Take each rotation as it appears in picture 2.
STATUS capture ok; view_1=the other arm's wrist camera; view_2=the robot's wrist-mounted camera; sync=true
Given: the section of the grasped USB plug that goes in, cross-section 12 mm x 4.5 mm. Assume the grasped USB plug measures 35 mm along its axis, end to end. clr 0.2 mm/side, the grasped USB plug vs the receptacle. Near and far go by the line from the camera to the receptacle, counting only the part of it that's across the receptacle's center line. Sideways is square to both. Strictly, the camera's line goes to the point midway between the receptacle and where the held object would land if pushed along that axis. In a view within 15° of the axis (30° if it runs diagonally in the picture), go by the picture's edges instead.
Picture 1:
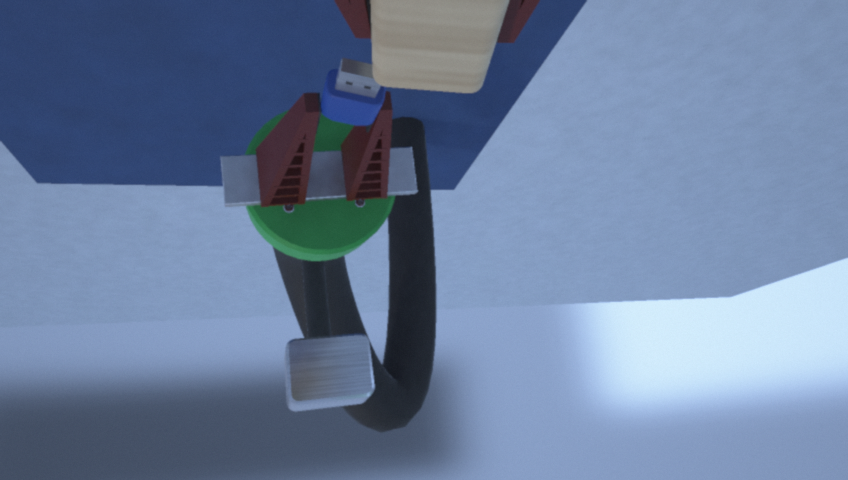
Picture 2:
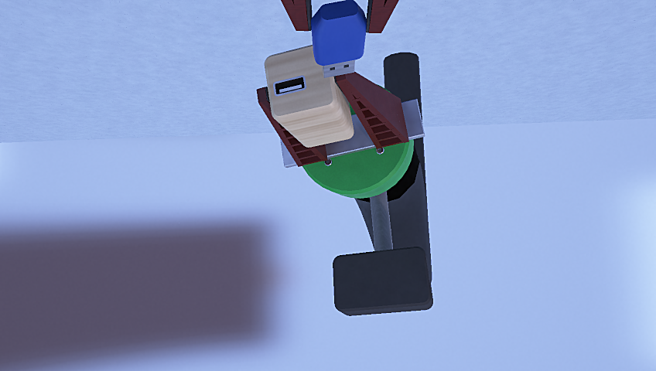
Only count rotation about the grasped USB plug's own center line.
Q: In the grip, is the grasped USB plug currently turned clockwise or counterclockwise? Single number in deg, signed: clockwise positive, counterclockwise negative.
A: -14
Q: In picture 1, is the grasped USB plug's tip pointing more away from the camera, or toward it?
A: toward
